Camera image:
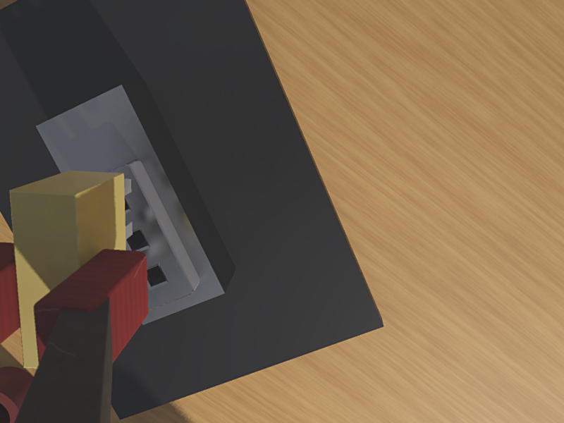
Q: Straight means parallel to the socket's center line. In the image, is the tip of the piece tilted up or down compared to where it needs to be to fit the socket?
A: down

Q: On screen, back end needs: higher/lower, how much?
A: Lower, 1.6°

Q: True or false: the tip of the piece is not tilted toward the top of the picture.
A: True

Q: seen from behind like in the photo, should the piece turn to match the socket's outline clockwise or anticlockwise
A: anticlockwise

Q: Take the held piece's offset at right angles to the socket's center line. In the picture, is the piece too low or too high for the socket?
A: It's too high in the picture.

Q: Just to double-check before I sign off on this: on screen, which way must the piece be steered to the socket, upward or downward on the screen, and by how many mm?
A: Downward, 6.1 mm
